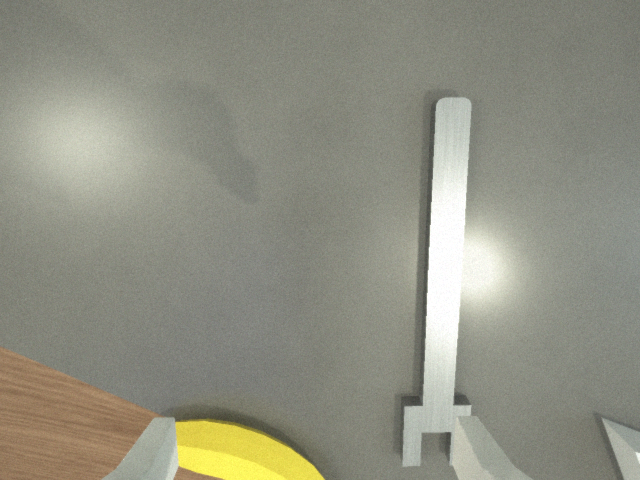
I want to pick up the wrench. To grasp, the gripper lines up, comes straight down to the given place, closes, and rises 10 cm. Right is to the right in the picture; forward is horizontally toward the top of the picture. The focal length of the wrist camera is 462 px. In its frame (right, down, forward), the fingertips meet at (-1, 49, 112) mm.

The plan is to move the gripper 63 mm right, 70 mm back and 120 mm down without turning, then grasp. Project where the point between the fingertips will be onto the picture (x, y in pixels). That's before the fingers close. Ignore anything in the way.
(435, 407)

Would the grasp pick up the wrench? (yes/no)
yes
